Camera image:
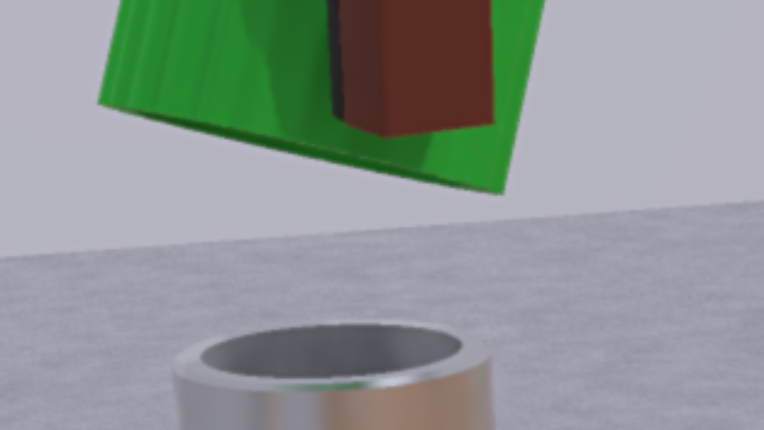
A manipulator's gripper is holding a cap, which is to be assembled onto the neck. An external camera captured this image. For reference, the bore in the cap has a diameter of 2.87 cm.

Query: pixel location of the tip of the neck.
(331, 350)
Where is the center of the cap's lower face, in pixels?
(299, 149)
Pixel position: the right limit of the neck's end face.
(484, 342)
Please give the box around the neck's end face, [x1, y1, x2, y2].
[179, 319, 484, 383]
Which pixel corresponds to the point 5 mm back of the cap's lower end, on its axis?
(312, 90)
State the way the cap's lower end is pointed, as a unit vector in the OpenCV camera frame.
[-0.22, 0.97, -0.10]
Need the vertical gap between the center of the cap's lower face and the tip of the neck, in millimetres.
17.4
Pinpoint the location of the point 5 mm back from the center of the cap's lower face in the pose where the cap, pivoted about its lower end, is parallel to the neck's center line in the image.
(296, 89)
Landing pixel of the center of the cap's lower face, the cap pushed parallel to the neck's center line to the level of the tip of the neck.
(310, 355)
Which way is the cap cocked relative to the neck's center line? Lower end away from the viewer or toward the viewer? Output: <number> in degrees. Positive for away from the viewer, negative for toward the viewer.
-11
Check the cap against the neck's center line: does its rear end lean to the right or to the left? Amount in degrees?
16° right
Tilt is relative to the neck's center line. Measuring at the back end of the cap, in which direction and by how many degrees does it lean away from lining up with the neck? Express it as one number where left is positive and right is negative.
-16°
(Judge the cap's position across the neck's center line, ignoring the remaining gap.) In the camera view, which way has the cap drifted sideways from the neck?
To the left
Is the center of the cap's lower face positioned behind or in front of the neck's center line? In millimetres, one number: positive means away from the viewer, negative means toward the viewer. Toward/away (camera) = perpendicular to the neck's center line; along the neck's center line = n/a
-1.7
